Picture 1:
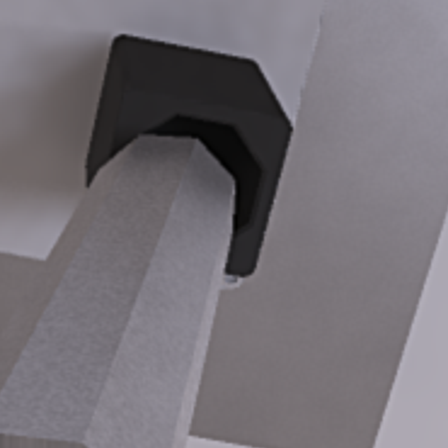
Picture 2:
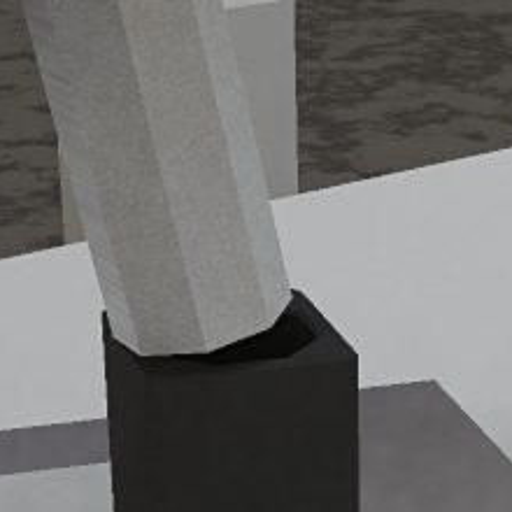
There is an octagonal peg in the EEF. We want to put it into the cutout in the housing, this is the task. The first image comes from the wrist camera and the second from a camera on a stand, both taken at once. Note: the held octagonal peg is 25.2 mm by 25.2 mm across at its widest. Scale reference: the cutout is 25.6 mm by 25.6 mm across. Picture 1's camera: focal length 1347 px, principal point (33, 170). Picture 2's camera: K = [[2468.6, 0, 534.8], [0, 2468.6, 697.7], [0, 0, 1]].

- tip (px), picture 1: (165, 202)
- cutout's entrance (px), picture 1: (189, 185)
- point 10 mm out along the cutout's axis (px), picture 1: (194, 204)
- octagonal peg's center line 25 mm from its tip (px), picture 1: (147, 246)
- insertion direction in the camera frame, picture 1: [0.02, -0.32, 0.95]
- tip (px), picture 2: (203, 317)
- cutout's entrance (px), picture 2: (227, 331)
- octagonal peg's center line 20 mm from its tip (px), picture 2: (170, 190)
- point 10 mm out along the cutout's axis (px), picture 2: (225, 267)
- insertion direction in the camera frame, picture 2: [-0.03, 0.88, 0.48]
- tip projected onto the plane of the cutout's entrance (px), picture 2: (203, 340)
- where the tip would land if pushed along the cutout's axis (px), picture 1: (163, 195)
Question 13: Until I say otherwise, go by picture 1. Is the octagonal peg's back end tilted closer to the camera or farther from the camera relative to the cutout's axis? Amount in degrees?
6° closer
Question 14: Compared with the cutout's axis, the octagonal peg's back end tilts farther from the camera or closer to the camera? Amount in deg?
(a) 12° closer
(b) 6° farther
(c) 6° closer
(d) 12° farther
c
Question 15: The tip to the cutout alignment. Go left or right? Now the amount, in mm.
5.2 mm right
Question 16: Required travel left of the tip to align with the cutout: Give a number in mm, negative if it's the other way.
-5.2
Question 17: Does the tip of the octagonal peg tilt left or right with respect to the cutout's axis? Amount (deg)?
10° right
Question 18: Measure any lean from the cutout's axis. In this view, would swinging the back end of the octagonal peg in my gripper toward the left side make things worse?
Yes
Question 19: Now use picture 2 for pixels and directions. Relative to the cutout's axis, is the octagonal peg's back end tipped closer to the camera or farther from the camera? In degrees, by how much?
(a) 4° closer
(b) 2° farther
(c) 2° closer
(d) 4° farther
c
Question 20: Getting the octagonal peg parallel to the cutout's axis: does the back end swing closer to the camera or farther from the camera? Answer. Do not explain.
farther
